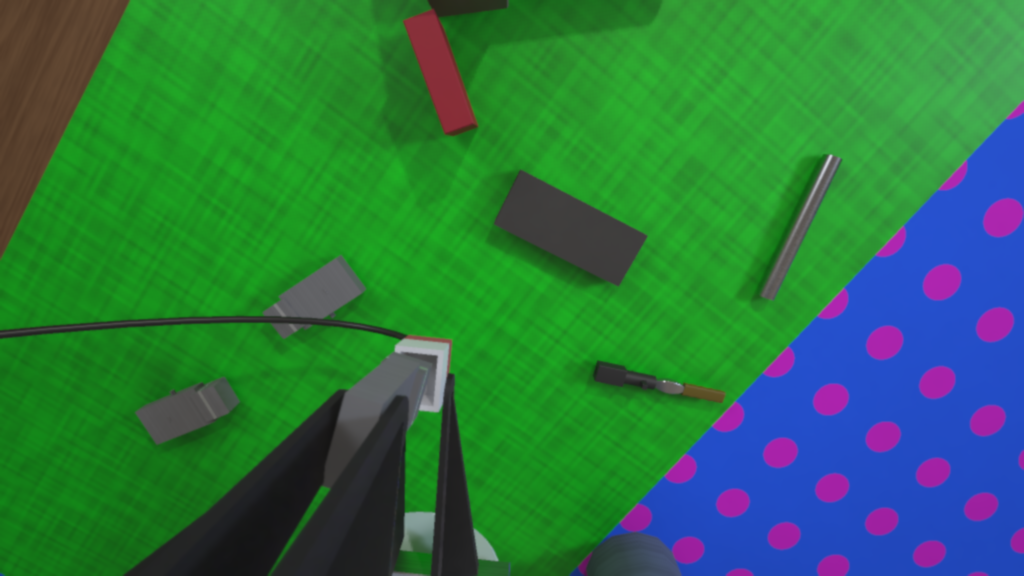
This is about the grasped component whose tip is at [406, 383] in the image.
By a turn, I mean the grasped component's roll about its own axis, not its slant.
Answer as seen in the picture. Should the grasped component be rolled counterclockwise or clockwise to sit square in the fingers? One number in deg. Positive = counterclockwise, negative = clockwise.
11

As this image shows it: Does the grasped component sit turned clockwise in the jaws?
yes
